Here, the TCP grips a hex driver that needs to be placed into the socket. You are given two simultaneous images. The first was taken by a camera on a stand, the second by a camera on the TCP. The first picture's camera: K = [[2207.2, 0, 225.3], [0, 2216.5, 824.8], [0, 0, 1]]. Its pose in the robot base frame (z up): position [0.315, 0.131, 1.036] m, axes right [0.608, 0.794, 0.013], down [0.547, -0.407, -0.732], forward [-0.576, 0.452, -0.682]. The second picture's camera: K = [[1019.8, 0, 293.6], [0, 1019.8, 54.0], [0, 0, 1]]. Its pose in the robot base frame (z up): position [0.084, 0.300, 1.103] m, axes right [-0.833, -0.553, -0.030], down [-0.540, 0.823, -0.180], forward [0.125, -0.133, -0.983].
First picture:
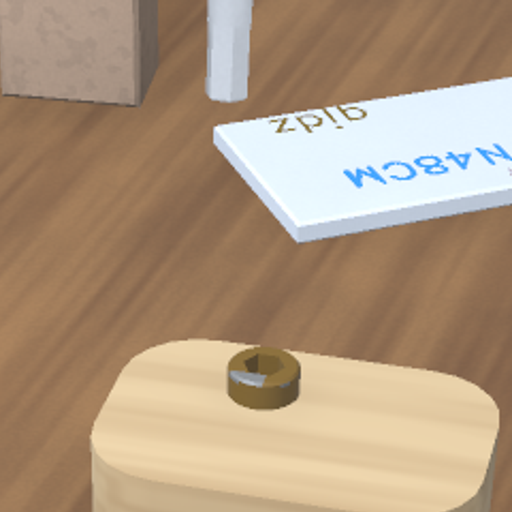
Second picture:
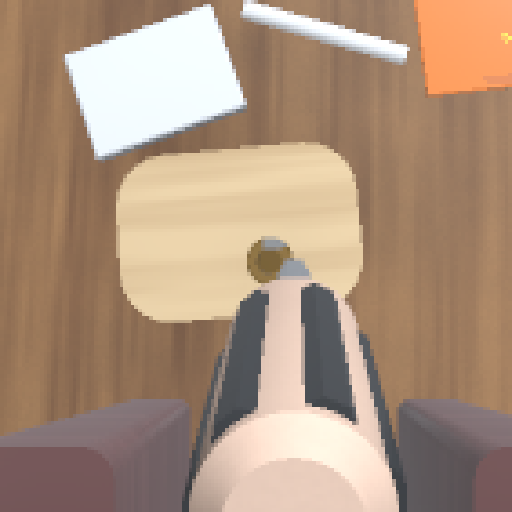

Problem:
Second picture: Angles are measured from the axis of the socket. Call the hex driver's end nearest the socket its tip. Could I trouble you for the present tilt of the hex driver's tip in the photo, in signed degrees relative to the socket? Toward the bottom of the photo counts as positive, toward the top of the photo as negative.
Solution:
-10°
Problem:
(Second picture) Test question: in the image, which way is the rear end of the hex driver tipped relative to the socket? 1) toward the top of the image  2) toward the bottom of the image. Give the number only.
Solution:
2
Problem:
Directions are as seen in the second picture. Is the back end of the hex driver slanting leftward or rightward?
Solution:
It slants rightward.
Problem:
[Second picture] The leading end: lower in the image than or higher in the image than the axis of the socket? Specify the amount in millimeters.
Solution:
lower, 1 mm
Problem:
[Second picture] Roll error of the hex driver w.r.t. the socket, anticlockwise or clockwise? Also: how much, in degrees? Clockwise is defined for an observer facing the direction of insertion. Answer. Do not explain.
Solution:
clockwise, 5°
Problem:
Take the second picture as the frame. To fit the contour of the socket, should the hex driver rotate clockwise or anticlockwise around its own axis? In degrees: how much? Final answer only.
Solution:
anticlockwise, 5°
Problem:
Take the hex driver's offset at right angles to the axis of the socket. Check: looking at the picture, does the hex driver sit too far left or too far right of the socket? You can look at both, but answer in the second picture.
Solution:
Too far right
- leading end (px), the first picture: (226, 97)
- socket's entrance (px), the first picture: (264, 364)
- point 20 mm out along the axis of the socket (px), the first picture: (267, 241)
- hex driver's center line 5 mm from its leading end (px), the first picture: (227, 60)
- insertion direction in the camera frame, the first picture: [-0.01, 0.73, 0.68]
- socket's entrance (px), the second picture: (269, 261)
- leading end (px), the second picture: (294, 272)
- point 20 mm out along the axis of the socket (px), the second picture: (264, 263)
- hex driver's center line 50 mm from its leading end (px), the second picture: (294, 346)
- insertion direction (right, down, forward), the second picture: [0.03, 0.18, 0.98]
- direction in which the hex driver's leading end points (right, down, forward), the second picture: [0.00, 0.00, 1.00]
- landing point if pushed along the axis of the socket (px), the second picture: (299, 266)
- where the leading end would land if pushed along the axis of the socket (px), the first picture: (222, 351)
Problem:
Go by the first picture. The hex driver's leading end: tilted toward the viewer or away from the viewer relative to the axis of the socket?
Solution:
toward
